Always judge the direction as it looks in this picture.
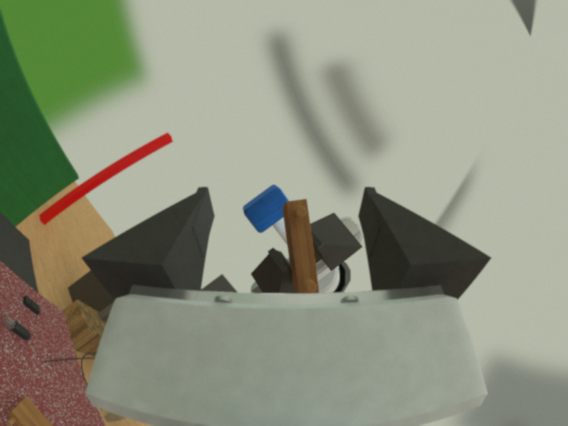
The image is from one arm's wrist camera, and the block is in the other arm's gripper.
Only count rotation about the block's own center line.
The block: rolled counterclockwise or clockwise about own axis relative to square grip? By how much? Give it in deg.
Clockwise, 29°

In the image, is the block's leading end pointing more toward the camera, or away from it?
Toward
